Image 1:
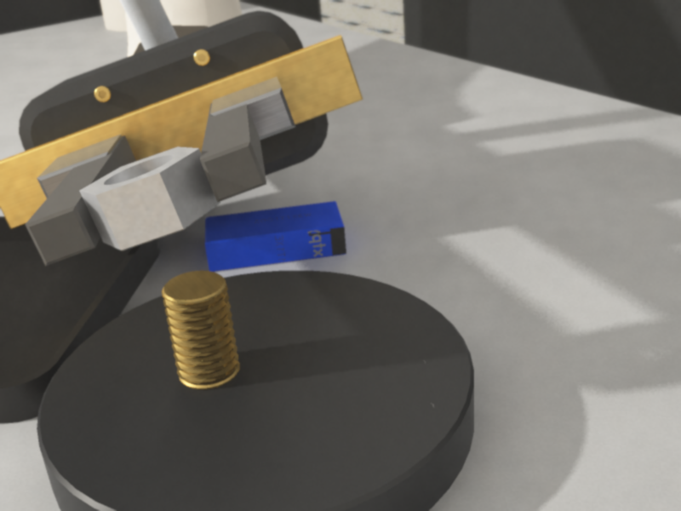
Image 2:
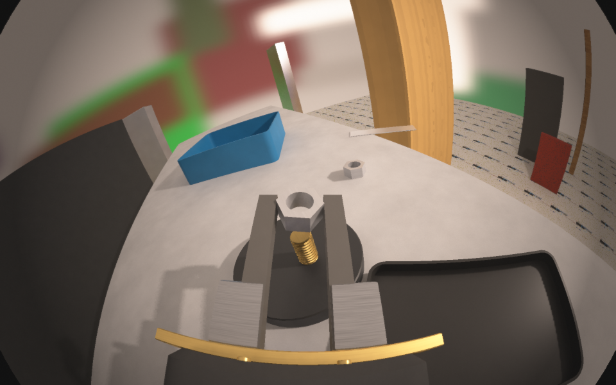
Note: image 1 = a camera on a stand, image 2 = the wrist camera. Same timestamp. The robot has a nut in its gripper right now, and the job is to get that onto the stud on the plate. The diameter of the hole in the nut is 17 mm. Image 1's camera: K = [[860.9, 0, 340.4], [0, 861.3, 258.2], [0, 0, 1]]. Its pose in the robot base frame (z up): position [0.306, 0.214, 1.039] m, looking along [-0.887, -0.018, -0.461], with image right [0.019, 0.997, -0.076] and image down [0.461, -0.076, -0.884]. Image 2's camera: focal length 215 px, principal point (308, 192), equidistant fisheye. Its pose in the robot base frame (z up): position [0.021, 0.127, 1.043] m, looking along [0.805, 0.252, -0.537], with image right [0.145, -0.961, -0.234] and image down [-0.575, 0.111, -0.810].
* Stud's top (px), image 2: (300, 234)
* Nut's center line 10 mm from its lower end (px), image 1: (145, 184)
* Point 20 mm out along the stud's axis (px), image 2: (292, 213)
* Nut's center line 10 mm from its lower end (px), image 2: (299, 205)
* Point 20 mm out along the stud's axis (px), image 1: (180, 209)
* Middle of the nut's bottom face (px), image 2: (300, 216)
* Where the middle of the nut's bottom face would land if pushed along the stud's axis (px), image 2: (306, 234)
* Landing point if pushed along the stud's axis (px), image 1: (174, 286)
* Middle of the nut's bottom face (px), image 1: (162, 223)
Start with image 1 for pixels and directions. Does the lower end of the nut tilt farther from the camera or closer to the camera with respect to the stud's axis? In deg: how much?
Closer, 10 degrees
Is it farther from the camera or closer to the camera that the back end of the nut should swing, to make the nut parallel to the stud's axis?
Closer
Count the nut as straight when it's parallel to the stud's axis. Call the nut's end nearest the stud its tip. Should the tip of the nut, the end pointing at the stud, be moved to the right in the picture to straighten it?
No
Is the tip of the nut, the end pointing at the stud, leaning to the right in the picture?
Yes
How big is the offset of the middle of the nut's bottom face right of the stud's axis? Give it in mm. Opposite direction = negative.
-4.6
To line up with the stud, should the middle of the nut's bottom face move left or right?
Right
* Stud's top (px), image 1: (193, 284)
